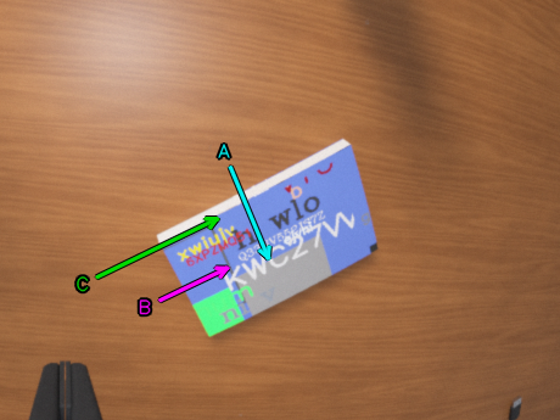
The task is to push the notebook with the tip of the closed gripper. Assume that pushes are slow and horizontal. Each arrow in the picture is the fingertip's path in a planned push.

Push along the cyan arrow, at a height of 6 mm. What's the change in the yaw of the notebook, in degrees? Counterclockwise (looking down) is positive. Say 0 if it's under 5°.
13
